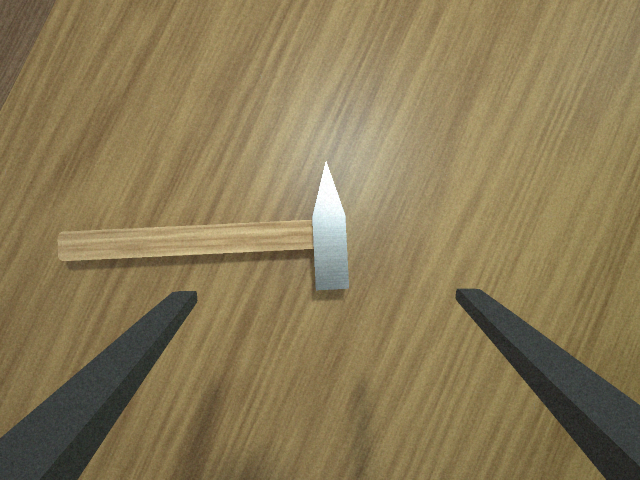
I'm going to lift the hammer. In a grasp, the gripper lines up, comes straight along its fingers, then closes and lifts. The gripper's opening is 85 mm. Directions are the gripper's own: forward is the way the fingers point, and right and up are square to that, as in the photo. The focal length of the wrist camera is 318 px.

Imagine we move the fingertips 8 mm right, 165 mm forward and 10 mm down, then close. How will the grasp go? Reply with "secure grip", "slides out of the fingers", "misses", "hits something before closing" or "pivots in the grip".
secure grip

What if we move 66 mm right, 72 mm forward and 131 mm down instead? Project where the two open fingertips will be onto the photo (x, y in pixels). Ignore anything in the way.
[356, 420] and [481, 418]

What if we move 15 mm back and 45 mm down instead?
[197, 442] and [457, 437]

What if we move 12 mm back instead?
[183, 314] and [472, 311]

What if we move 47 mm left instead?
[52, 297] and [314, 294]

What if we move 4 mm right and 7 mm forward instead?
[216, 286] and [459, 284]

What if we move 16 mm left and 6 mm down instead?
[151, 313] and [406, 310]

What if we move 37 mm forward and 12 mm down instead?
[228, 280] and [418, 278]

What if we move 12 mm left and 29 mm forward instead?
[191, 262] and [397, 261]
